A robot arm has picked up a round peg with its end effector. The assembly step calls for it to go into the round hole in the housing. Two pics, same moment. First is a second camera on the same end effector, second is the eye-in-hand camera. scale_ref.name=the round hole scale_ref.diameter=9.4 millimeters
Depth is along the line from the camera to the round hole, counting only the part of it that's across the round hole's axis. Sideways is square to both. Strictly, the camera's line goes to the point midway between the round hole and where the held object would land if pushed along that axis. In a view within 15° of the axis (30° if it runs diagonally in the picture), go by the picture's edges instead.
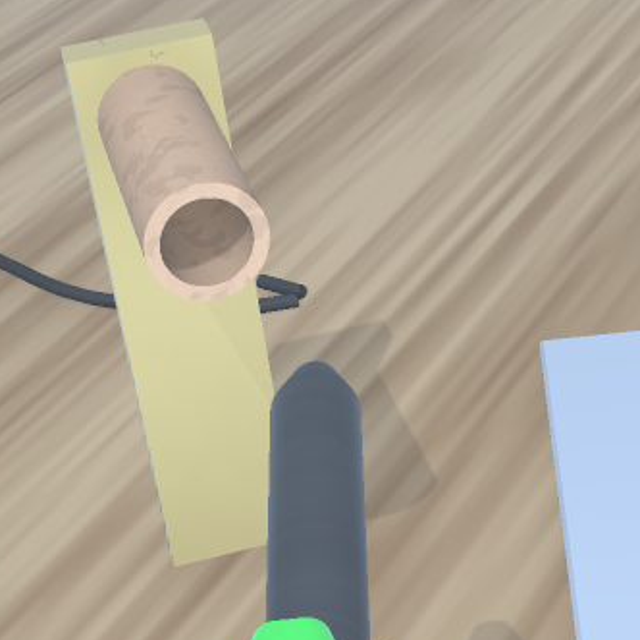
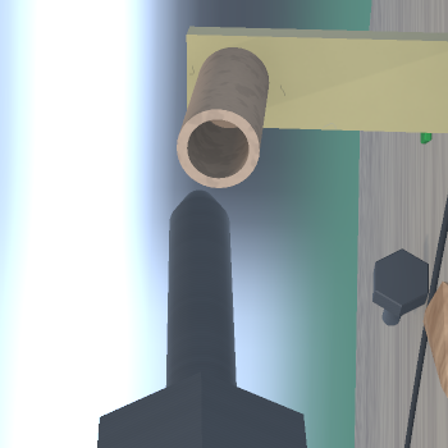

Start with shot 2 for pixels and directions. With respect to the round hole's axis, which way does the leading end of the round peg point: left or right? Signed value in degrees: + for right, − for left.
-8
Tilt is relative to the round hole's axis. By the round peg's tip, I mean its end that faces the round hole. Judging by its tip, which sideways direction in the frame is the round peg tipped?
Left
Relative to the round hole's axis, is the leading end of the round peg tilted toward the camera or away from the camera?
Toward
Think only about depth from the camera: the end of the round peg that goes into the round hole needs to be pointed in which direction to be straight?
Away from the camera
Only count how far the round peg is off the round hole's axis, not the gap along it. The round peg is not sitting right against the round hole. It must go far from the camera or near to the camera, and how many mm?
Far from the camera, by 3.7 mm.
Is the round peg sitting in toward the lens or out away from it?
in
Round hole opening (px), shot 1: (207, 242)
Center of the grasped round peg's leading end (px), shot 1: (315, 380)
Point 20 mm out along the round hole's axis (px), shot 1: (245, 330)
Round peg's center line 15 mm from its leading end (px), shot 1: (316, 489)
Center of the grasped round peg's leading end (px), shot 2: (199, 202)
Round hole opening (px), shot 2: (218, 149)
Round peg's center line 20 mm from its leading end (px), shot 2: (200, 302)
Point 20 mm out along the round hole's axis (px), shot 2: (206, 197)
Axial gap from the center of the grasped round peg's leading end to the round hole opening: 31.7 mm
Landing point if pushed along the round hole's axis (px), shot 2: (218, 125)
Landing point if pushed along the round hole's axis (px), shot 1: (244, 234)
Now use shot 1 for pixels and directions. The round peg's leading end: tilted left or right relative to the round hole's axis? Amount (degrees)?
14° right
